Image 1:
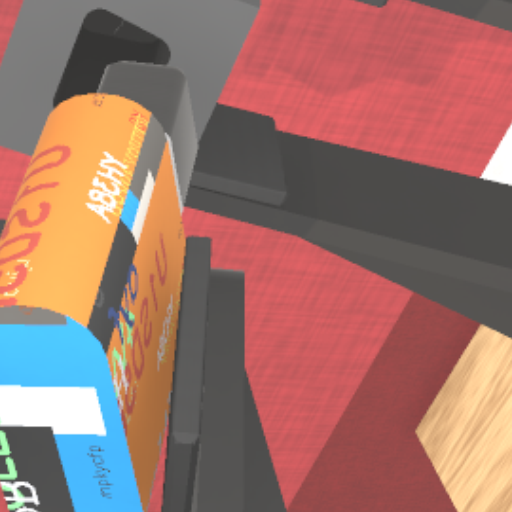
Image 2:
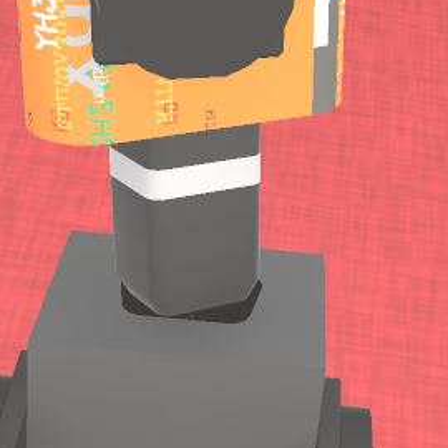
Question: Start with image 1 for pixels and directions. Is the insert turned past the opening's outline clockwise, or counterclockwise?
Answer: counterclockwise
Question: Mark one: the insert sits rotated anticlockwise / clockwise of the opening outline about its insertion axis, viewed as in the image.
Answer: anticlockwise
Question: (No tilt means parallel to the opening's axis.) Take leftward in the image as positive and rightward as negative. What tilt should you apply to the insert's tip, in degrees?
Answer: 3.0°
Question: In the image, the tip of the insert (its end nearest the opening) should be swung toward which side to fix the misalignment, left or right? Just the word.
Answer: left
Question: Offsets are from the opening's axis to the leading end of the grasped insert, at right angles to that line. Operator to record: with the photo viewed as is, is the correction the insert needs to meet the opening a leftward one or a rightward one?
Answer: Leftward
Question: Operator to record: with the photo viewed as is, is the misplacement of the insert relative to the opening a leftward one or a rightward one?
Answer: Rightward
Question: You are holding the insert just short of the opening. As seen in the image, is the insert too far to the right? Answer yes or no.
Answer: Yes
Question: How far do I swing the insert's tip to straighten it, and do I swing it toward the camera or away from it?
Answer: 4.3°, away from the camera
